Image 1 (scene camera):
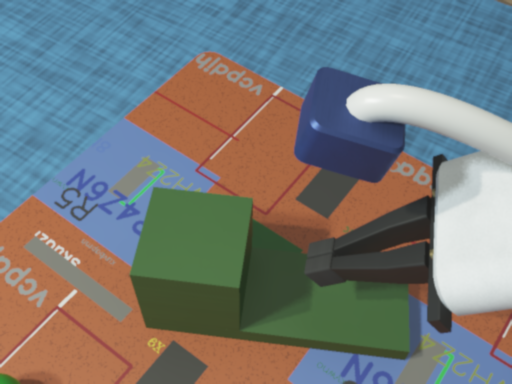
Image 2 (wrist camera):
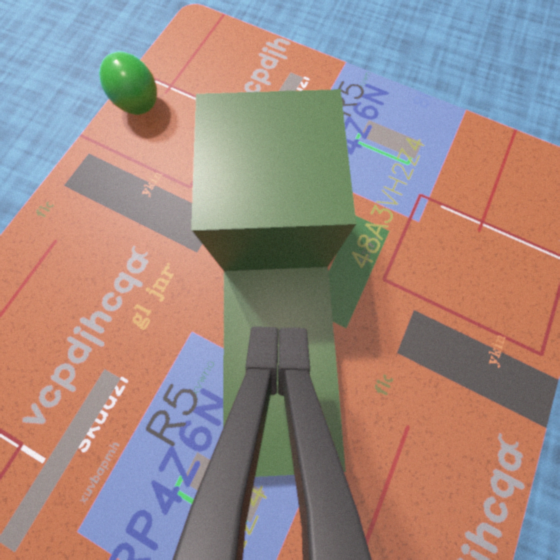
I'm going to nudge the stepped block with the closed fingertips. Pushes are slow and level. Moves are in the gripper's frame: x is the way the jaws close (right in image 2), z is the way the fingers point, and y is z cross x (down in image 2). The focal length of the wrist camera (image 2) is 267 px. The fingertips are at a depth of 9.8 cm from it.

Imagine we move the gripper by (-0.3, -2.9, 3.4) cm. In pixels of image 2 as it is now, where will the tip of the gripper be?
(275, 227)

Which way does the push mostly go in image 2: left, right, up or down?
up

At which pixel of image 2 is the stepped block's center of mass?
(274, 244)

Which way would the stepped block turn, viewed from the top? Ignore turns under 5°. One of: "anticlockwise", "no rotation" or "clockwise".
no rotation
